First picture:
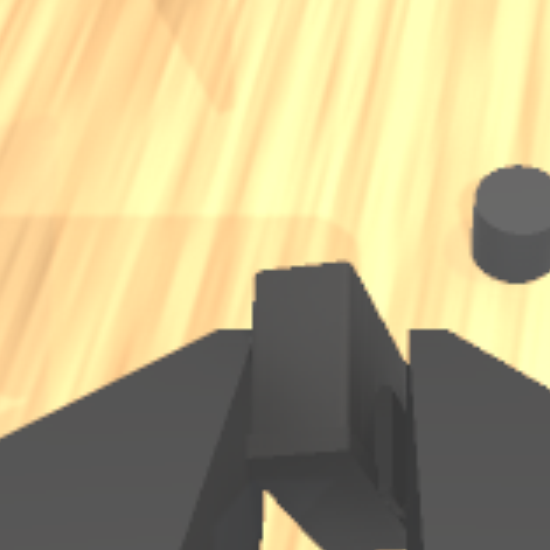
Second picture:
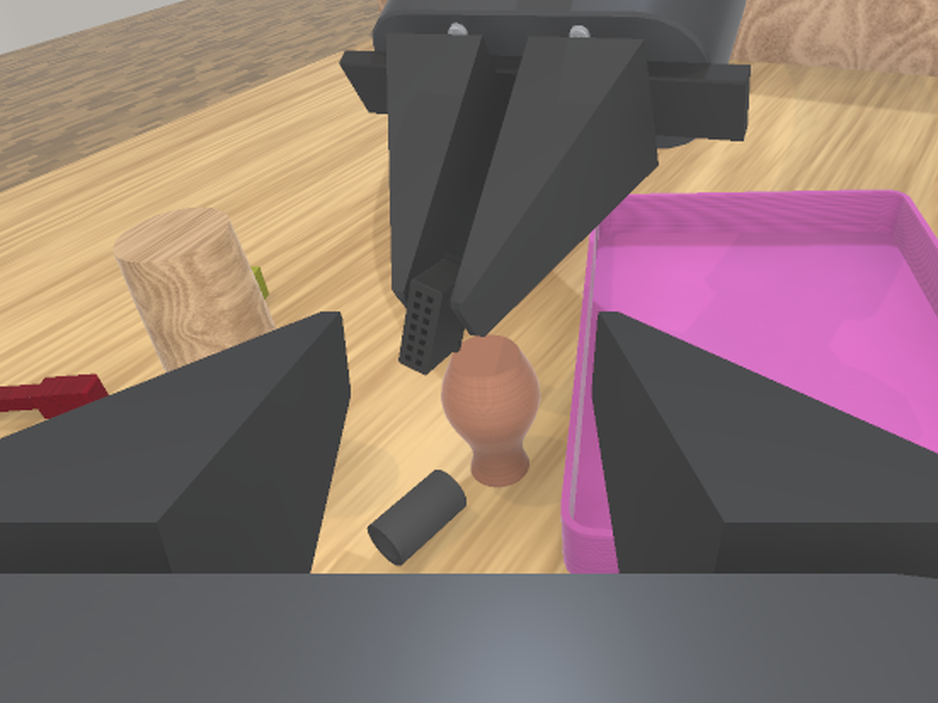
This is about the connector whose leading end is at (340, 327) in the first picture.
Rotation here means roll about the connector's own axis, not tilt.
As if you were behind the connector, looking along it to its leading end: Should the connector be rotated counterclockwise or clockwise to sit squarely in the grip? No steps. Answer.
clockwise

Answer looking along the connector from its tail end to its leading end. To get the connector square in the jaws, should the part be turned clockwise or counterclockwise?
clockwise

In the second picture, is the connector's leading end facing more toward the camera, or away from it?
toward

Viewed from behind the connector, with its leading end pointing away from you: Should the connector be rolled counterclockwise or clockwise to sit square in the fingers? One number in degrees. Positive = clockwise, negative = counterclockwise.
14
